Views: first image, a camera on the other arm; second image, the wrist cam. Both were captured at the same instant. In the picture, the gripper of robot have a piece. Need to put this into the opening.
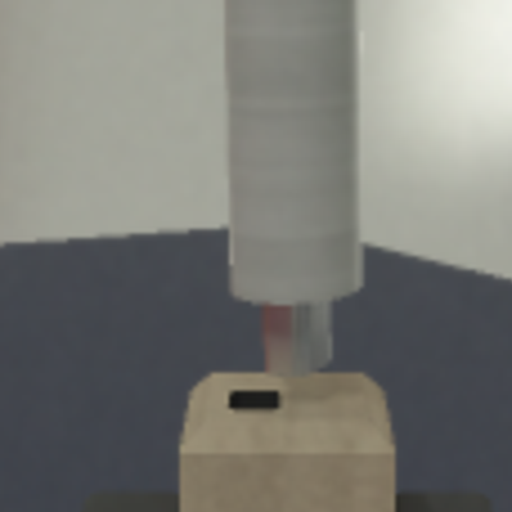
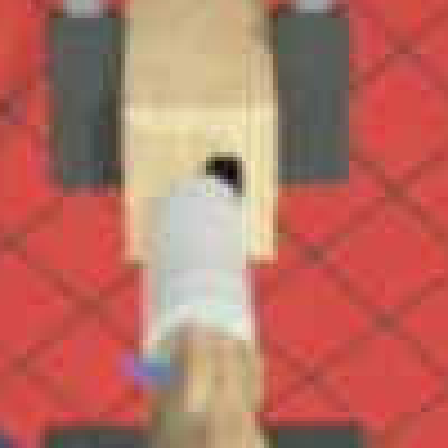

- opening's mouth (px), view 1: (254, 400)
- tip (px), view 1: (298, 367)
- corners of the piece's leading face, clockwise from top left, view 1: (259, 375), (291, 355), (336, 359), (304, 379)
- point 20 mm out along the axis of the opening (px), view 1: (253, 171)
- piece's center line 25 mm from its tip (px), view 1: (293, 78)
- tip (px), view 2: (191, 196)
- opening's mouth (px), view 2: (223, 181)
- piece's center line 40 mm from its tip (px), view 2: (200, 389)
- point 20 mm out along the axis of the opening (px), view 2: (227, 270)
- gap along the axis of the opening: 3 mm
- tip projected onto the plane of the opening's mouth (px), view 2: (191, 184)
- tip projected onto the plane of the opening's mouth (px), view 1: (298, 398)
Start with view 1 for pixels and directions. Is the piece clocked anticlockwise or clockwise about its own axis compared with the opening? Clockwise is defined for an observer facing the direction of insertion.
clockwise
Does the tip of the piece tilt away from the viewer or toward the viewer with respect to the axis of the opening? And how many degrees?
away, 1.4 deg
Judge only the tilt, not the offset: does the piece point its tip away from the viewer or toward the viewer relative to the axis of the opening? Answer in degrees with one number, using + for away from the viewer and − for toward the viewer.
1.4
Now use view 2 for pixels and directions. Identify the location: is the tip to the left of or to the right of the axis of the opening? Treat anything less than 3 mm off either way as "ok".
left
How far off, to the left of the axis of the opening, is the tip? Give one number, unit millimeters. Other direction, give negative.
4
